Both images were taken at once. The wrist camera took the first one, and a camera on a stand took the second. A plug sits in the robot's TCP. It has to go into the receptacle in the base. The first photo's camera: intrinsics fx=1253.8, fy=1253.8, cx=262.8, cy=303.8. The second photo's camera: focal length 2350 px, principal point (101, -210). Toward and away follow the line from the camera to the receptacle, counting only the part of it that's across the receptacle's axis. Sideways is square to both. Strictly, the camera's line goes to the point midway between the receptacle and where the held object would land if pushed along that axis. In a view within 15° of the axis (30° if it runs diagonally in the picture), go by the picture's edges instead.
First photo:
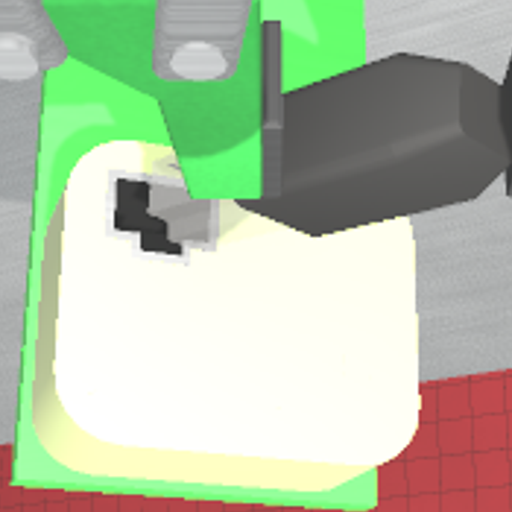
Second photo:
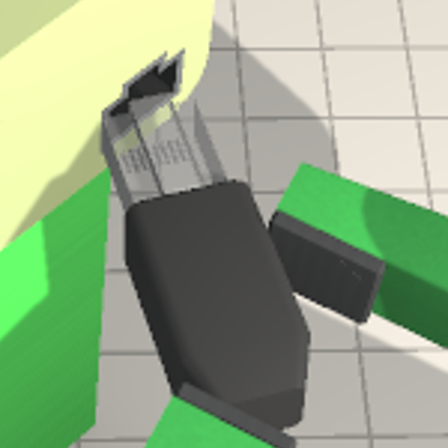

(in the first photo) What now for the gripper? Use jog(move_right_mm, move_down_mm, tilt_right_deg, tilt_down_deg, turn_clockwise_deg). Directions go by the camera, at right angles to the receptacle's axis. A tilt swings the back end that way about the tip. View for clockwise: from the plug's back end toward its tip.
jog(-1.9, 0.1, -28, -5, 0)
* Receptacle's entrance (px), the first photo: (162, 210)
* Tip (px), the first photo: (184, 202)
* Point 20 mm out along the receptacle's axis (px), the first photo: (210, 138)
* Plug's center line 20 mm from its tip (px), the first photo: (310, 165)
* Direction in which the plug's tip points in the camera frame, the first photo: [-0.73, 0.15, 0.67]
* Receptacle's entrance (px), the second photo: (142, 101)
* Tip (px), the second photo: (148, 125)
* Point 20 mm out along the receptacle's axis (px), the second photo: (259, 201)
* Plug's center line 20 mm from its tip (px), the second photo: (197, 252)
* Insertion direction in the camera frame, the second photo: [-0.69, -0.54, 0.48]
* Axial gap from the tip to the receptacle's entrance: 3 mm
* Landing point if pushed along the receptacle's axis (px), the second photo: (130, 110)
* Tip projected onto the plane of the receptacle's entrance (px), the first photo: (178, 211)
